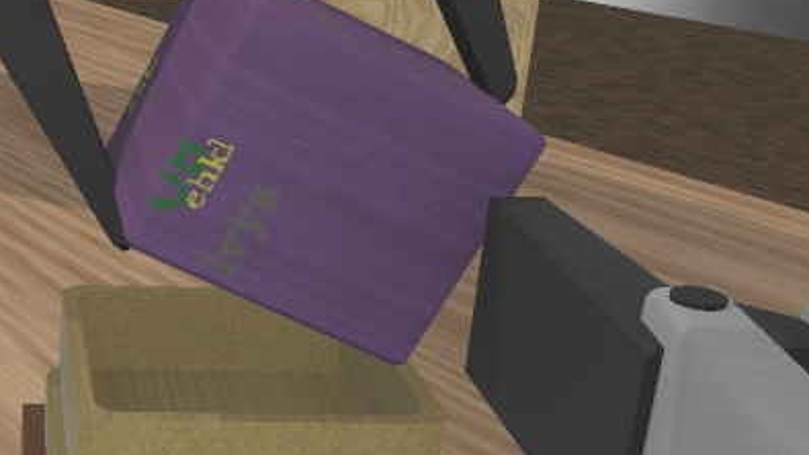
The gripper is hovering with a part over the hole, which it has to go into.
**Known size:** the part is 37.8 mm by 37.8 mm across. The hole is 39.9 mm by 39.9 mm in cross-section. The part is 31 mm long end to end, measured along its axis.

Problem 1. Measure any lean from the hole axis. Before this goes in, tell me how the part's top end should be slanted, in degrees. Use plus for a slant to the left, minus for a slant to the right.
+24°
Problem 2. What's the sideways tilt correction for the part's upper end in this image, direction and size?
Left, 24°
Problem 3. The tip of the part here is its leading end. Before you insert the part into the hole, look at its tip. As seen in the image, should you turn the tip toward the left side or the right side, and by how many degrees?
The right side, 24 degrees
